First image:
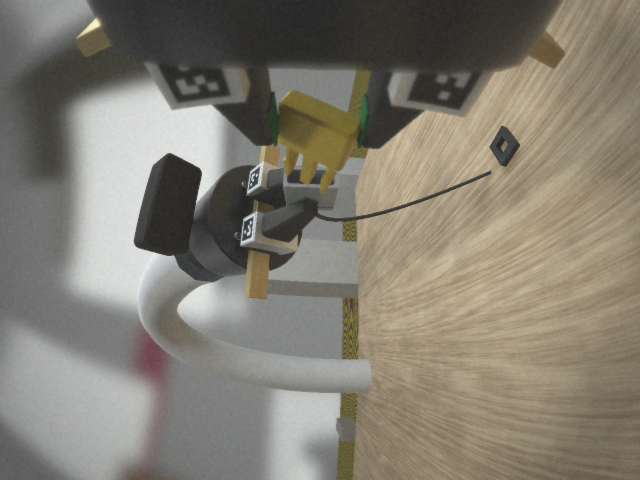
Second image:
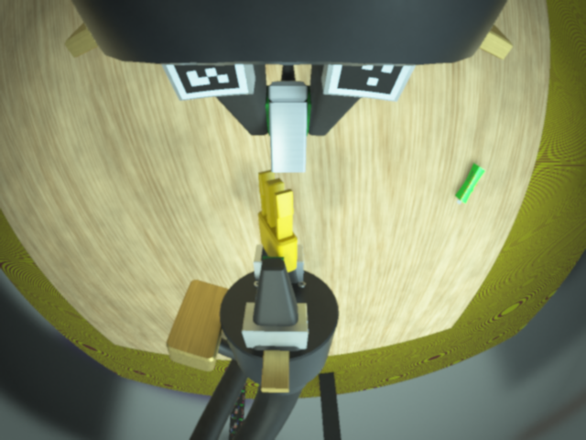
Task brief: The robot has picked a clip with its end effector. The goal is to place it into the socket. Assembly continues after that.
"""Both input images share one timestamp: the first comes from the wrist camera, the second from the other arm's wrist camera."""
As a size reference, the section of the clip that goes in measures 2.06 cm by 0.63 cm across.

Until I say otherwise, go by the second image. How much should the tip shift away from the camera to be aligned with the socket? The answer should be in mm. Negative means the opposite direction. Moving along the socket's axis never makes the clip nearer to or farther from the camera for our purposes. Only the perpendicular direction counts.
1

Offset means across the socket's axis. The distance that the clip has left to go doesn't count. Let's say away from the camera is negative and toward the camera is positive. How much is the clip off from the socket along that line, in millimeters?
+1 mm

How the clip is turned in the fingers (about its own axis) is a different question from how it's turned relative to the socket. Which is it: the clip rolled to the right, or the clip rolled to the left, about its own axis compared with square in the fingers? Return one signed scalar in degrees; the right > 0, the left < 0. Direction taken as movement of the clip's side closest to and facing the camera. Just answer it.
26.2

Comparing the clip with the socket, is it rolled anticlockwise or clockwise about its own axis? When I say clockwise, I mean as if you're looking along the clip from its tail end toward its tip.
clockwise

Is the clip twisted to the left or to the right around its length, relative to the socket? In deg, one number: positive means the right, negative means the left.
26.2

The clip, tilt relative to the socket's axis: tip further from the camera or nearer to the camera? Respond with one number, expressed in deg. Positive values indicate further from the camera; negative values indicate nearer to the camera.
-5.3
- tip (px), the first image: (307, 177)
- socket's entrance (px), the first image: (311, 176)
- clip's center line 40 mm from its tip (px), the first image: (321, 110)
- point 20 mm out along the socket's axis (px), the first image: (312, 151)
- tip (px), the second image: (274, 181)
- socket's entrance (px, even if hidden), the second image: (288, 158)
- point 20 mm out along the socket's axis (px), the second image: (288, 206)
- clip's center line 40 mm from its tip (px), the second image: (277, 254)
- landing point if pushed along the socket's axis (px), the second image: (273, 160)
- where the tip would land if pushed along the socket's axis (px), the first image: (307, 187)
